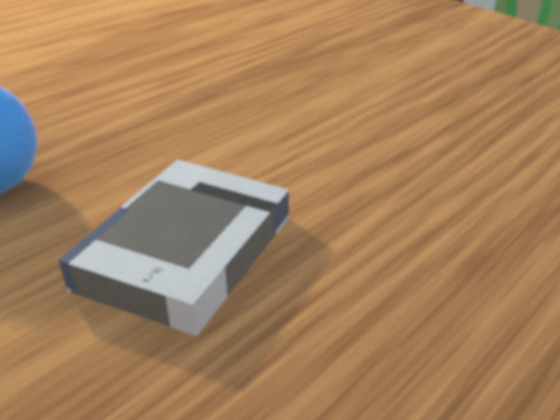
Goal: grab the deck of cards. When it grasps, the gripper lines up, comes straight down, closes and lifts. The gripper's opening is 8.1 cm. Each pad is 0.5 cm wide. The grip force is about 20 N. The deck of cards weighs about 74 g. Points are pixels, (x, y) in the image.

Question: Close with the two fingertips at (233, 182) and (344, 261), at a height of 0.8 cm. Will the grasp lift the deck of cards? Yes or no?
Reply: No
